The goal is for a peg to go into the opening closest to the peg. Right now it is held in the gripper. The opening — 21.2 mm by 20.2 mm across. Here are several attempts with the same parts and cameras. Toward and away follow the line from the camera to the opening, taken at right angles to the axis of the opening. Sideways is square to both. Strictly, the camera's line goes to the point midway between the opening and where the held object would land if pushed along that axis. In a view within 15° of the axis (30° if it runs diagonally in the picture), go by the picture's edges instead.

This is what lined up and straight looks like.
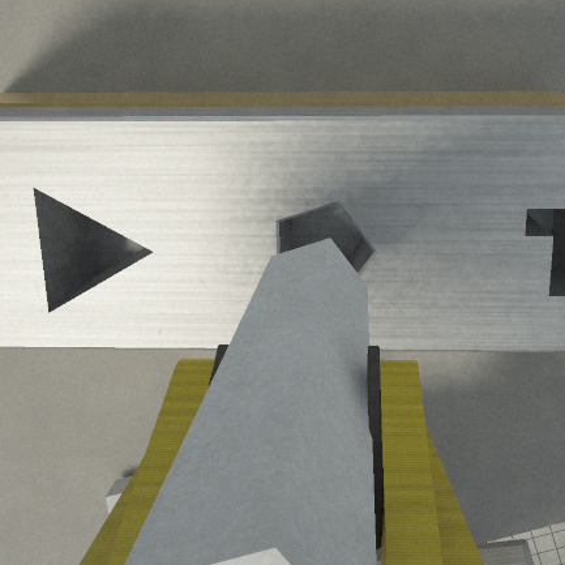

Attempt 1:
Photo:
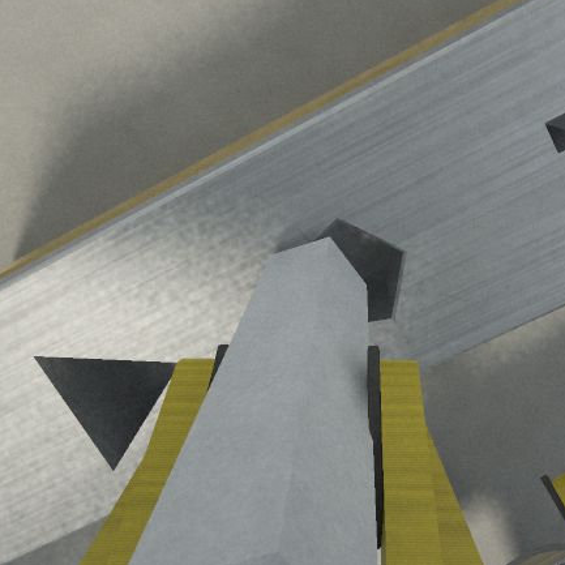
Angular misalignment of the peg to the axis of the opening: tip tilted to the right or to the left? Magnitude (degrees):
0°
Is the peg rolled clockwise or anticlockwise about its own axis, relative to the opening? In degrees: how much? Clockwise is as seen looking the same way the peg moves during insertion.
28° clockwise
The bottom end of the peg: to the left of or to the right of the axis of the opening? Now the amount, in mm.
6.1 mm left
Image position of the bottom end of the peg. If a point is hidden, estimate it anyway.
[314, 284]

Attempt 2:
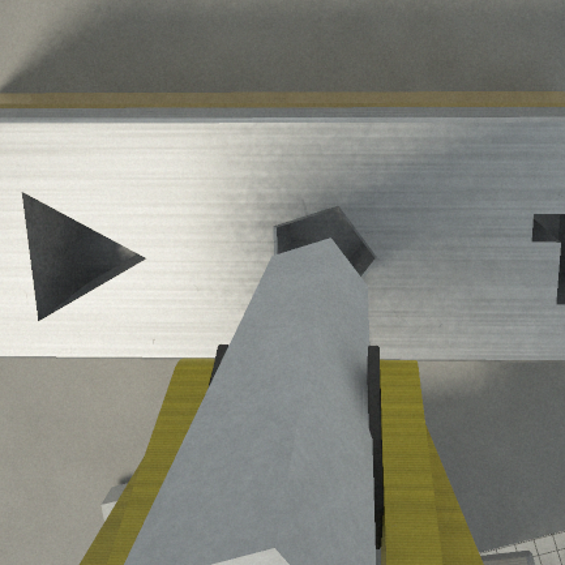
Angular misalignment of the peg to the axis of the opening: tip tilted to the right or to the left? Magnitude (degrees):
0°
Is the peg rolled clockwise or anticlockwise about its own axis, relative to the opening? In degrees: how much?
0°
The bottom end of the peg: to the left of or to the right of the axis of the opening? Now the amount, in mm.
0.0 mm
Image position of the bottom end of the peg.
[315, 285]

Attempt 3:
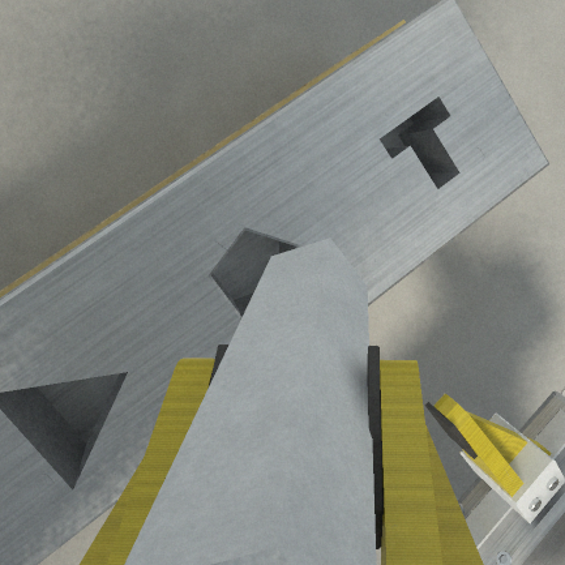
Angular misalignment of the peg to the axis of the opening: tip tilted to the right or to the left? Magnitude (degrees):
17° right
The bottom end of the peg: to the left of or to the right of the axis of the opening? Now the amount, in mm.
4.6 mm right
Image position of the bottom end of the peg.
[314, 286]

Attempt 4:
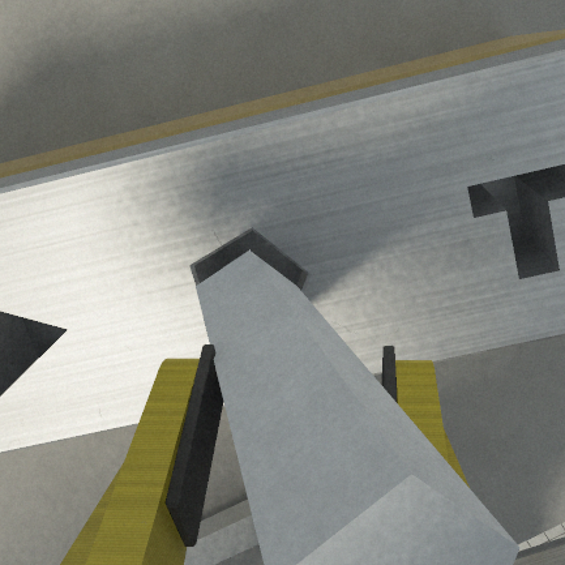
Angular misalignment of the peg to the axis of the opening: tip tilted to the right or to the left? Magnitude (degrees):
14° left
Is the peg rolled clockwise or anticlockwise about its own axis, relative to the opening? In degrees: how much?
1° clockwise
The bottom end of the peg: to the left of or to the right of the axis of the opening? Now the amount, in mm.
0.5 mm right
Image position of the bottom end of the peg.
[246, 302]

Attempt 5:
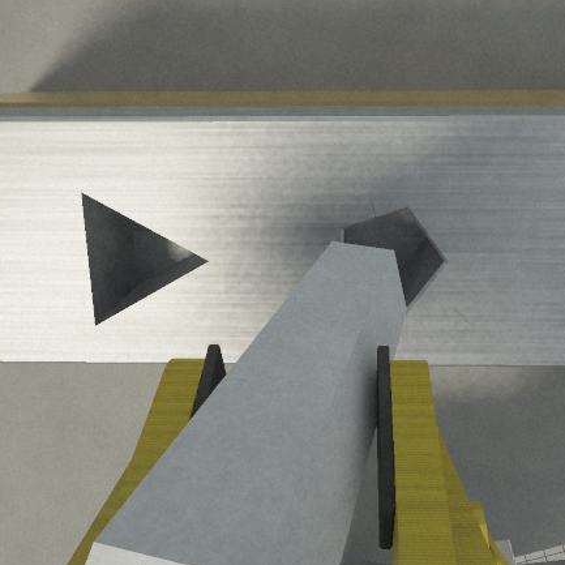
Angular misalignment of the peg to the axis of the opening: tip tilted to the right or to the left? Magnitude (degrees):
10° right
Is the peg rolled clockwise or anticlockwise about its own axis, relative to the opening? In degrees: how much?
23° clockwise
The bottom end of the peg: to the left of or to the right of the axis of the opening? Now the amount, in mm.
6.0 mm left
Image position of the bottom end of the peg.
[358, 286]

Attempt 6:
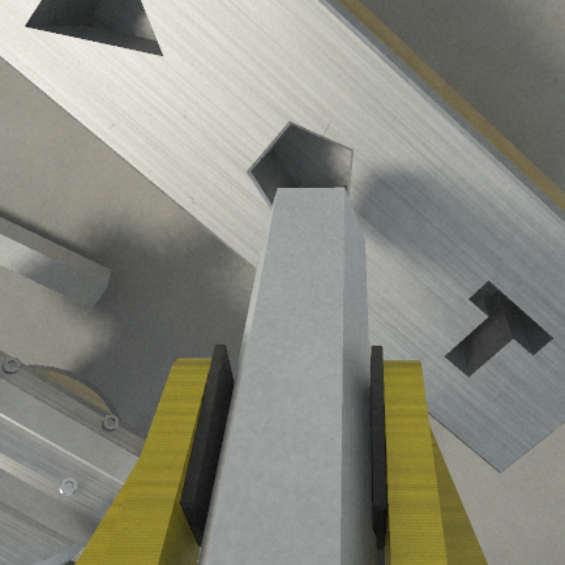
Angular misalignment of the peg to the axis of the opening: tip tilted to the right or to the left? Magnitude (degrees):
12° left
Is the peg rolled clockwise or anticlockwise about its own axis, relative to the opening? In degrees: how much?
23° anticlockwise
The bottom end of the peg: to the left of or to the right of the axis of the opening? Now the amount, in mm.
5.7 mm right
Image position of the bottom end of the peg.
[313, 225]
